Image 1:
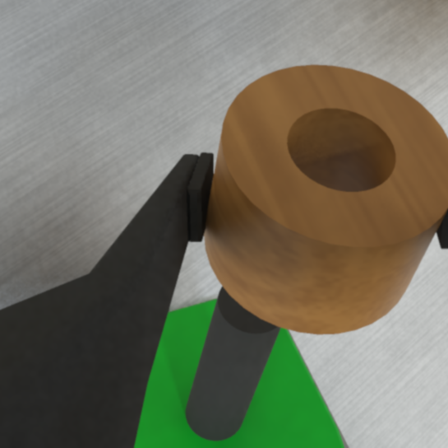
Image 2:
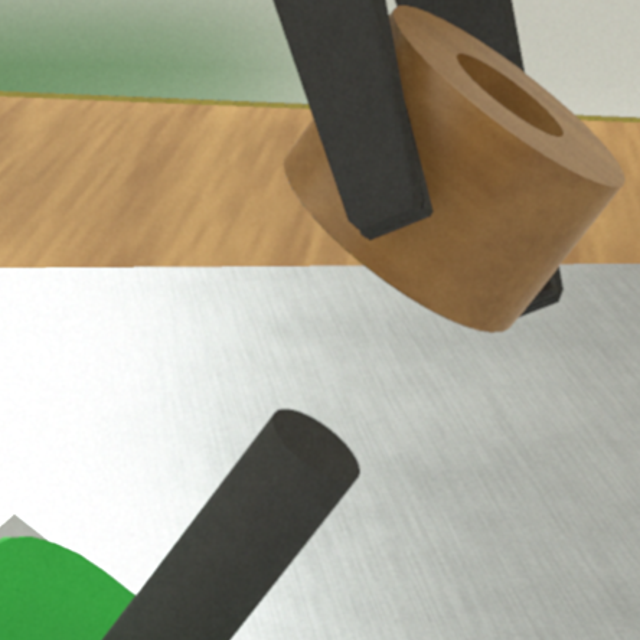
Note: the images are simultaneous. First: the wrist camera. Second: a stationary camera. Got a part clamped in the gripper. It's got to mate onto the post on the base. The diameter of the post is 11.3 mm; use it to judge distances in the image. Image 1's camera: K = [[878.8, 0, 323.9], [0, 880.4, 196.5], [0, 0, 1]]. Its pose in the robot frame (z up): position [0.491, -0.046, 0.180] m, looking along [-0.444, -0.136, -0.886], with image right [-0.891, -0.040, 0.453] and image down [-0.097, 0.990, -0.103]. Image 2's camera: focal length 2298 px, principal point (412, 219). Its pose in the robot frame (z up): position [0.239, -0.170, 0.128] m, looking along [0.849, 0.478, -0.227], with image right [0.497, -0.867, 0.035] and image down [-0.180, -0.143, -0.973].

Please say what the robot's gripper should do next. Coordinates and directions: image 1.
Shift the part 5 mm left and 4 mm away from the camera. Then push it straight on.
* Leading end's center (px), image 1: (310, 242)
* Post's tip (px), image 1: (252, 302)
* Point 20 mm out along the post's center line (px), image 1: (279, 226)
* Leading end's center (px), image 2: (397, 241)
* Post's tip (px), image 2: (316, 444)
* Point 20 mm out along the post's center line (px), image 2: (425, 304)
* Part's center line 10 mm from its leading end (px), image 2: (455, 166)
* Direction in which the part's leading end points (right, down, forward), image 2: [-0.59, 0.77, 0.26]
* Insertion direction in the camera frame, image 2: [-0.58, 0.76, 0.30]
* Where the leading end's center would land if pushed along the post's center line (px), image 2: (268, 411)
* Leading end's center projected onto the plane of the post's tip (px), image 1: (274, 332)
